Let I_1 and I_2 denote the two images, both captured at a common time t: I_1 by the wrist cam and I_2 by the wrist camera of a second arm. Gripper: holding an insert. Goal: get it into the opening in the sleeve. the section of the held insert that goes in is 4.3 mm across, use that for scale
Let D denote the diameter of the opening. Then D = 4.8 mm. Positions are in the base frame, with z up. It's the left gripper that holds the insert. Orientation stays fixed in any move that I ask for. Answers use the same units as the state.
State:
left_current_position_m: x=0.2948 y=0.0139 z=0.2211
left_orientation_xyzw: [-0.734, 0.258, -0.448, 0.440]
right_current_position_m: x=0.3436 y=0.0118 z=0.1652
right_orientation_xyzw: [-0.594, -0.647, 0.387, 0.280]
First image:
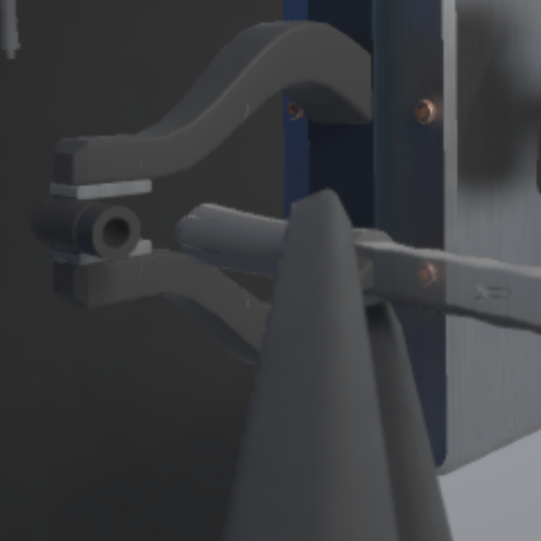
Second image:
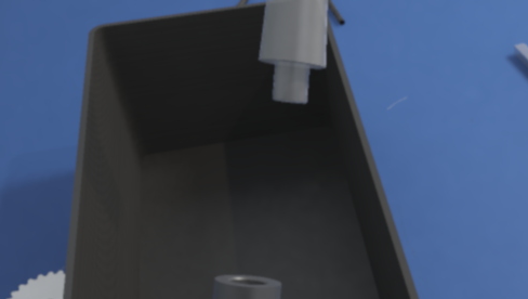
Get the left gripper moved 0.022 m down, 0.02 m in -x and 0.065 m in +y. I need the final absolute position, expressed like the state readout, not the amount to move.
x=0.2748 y=0.0789 z=0.1991
